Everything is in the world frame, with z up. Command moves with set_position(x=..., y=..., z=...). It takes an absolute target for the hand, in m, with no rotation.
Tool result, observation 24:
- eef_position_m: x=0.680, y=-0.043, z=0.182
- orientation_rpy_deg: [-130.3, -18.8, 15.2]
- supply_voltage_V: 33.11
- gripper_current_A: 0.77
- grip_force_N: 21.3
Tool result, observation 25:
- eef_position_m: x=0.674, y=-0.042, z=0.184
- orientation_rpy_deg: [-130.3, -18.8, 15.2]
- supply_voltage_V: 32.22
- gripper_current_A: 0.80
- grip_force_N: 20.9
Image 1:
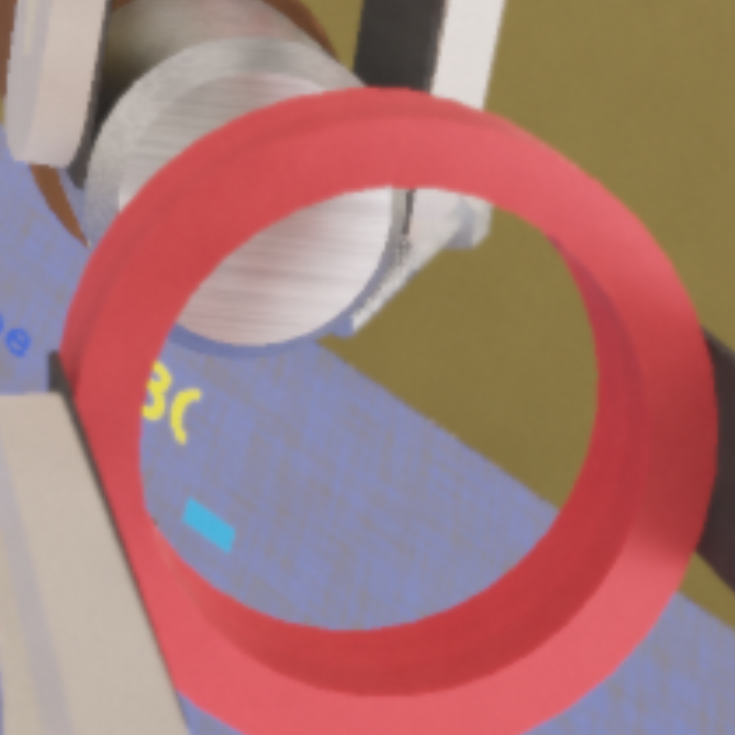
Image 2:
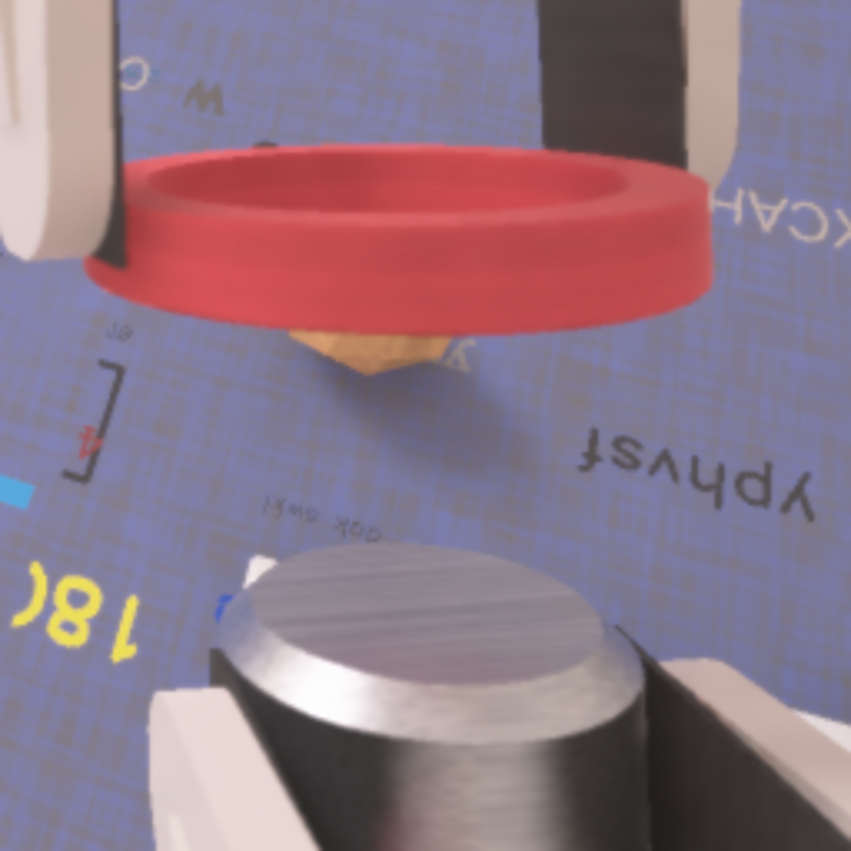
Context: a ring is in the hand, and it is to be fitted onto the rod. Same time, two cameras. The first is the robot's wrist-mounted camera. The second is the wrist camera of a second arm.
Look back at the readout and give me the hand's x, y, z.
x=0.674, y=-0.042, z=0.184
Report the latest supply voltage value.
32.22 V
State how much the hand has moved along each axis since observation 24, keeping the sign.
x=-0.006, y=0.001, z=0.002
